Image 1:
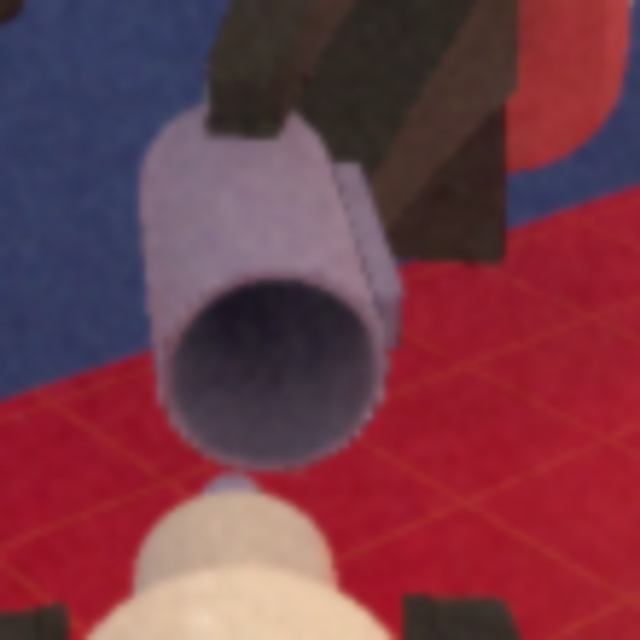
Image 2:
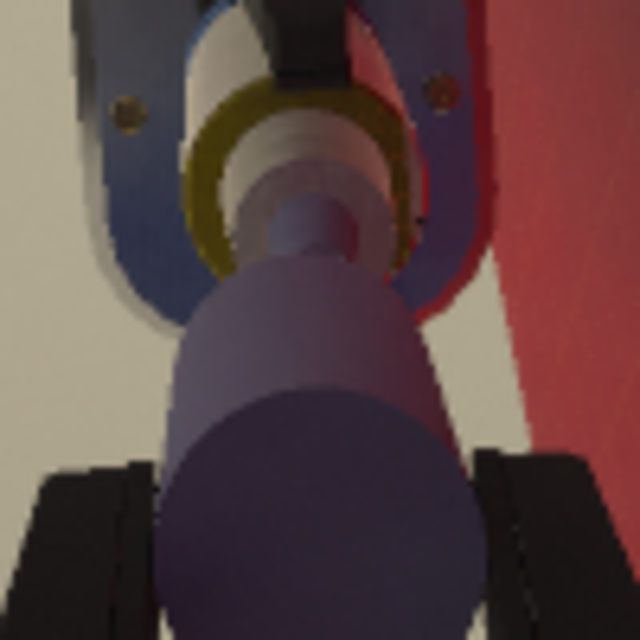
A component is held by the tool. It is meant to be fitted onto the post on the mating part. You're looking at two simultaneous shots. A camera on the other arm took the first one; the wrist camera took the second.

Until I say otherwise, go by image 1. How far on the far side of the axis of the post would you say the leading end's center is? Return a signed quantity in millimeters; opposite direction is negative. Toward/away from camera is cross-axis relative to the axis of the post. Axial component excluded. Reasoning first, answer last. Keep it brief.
Image 1: leading end at [273, 371], post at [232, 500]
Image 2: leading end at [303, 384], post at [319, 272]
Let g be the gap along the axis, d the offset away from image 1's camera, and s the offset to the right in image 1
s ≈ 3.6 mm
In image 1 it looks 9.7 mm out along the axis: 0.54 g - 0.84 d + 0.02 s = 9.7
In image 2 it looks -2.6 mm across the axis (right is positive): 0.99 d - 0.12 s = -2.6
Solving: g = 14.4 mm, d = -2.2 mm
Final answer: -2.2
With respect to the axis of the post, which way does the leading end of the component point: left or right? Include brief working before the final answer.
Leading end at [273, 371]
30 mm back along its center line: [239, 208]
If it were straight, that would be at [263, 210]
The difference has a component of 23.0 px left
At about 10.64 px/mm, that's 23.0 / 10.64 = 2.2 mm
Its rear end leans asin(2.2 / 30) = 4° that way, so its leading end points right
Final answer: right
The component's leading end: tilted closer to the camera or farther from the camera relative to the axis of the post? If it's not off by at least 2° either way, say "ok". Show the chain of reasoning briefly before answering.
Leading end at [273, 371]
30 mm back along its center line: [239, 208]
If it were straight, that would be at [263, 210]
The difference has a component of 4.2 px closer to the camera
At about 9.76 px/mm, that's 4.2 / 9.76 = 0.4 mm
Its rear end leans asin(0.4 / 30) = 1° that way, so its leading end points farther from the camera
Final answer: ok
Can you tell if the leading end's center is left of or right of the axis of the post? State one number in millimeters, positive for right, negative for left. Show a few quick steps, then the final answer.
Leading end at [273, 371], post at [232, 500]
Gap along the axis ≈ 14.5 mm
Pushed straight on, it lands at [280, 472]
Its miss has a component of 49.2 px right
Scale that way ≈ 13.71 px/mm
Offset = 49.2 / 13.71 = 3.6 mm
Final answer: 3.6
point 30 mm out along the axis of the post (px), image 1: [227, 306]
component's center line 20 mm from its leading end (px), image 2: [311, 473]
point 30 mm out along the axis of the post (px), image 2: [344, 412]
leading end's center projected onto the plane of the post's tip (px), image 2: [294, 319]
